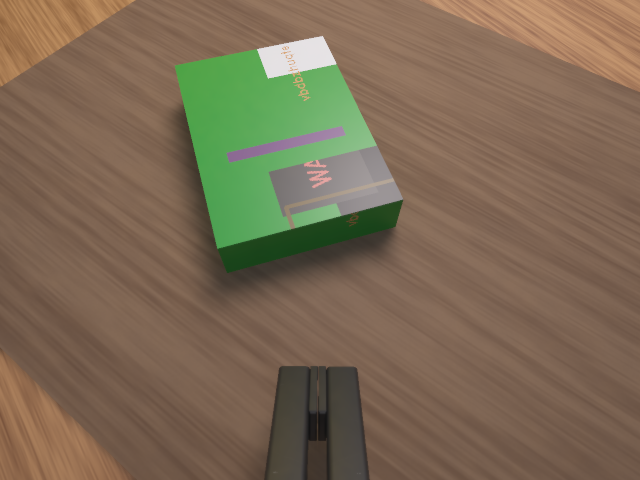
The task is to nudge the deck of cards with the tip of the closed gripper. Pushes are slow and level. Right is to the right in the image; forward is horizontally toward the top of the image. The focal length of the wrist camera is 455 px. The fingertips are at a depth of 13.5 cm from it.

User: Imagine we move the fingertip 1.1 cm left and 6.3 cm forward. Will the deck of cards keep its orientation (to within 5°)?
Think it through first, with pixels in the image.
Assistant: The push goes from [318, 379] to [288, 204].
In the image, it goes mostly up.
The center of mass is at [279, 142]. Projected to the push's height, it's at [278, 133].
The push's line passes through the center of mass.
Pushing up, through the center of mass, slides it with almost no turn.
Answer: Yes.
